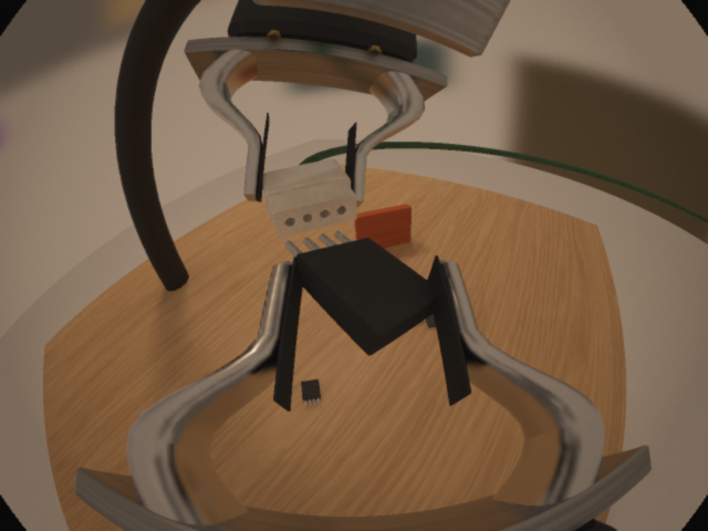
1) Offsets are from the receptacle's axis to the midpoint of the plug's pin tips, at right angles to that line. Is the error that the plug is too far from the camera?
No
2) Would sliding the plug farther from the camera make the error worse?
No
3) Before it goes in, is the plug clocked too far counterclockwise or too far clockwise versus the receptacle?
clockwise
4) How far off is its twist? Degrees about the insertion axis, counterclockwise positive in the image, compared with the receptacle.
-18.6
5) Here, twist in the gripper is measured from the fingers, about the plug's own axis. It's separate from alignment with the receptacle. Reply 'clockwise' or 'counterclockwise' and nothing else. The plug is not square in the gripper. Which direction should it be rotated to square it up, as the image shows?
counterclockwise
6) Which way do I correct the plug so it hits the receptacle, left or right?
right
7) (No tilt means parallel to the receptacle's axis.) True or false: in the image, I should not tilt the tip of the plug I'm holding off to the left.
True
